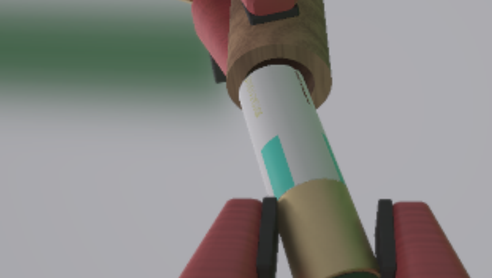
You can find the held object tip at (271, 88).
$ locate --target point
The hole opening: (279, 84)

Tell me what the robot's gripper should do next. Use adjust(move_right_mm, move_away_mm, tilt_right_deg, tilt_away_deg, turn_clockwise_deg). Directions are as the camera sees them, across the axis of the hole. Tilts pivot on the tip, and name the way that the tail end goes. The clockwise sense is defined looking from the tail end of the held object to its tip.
adjust(1.8, 4.3, -13, 0, 0)
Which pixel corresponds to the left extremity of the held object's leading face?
(238, 94)
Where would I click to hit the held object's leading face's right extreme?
(303, 83)
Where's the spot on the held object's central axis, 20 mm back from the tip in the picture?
(295, 158)
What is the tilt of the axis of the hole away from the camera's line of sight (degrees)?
43
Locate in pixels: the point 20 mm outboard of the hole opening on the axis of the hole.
(281, 151)
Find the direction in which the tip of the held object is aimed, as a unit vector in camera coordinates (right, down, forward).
[-0.30, -0.69, 0.66]
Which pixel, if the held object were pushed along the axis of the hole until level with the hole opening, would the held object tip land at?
(271, 70)
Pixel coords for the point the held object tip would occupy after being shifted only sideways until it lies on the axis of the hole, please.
(279, 102)
